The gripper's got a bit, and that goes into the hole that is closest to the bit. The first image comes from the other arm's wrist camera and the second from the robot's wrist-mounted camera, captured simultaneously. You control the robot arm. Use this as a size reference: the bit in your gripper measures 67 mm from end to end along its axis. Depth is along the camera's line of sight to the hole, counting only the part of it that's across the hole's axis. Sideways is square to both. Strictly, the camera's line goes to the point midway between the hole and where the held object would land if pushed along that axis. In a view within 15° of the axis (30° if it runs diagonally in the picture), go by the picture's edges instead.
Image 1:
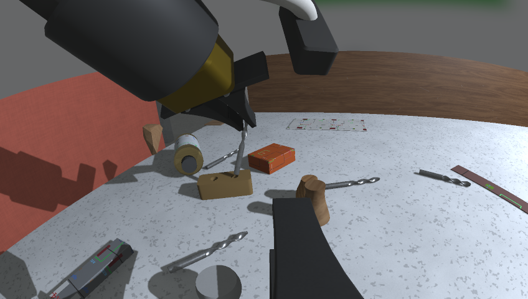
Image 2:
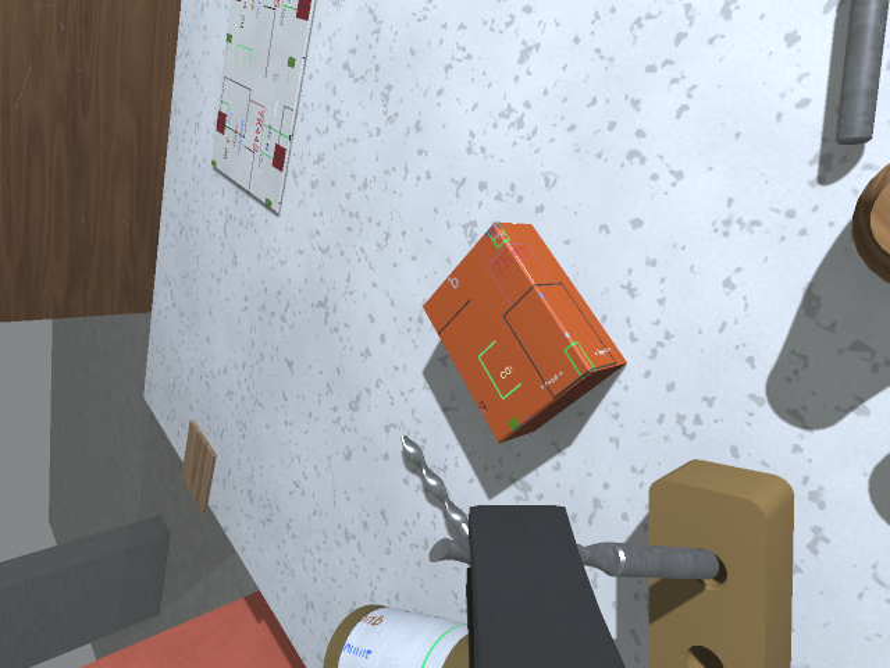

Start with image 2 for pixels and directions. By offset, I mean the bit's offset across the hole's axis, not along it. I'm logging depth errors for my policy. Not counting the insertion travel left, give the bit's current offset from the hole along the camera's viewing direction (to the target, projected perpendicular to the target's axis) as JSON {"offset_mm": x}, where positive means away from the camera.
{"offset_mm": -3}

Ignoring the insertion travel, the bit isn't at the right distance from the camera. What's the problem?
It's too close to the camera.

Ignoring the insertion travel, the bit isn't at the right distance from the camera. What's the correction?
Move it farther from the camera.

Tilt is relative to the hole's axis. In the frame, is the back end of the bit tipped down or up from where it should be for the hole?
up

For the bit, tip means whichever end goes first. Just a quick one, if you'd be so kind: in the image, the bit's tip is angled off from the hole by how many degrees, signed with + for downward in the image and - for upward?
+20°

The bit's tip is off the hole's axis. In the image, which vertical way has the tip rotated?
Down
